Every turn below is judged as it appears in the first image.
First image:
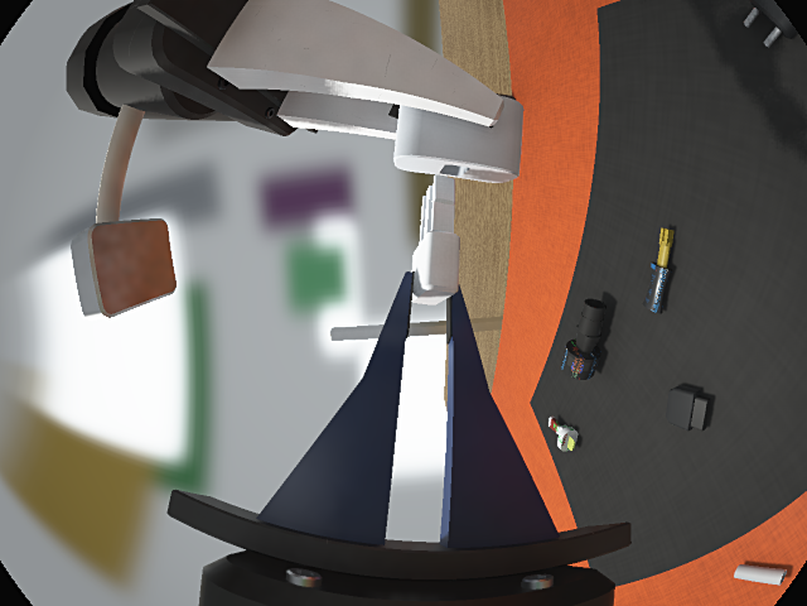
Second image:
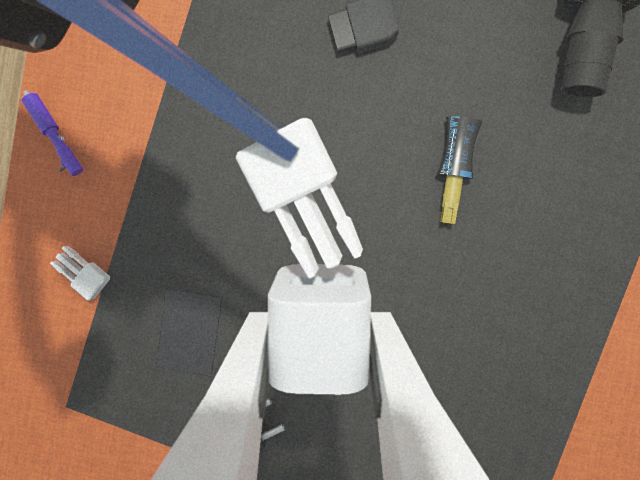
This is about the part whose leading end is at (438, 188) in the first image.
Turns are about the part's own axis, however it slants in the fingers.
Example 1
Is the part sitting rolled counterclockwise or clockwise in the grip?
Clockwise
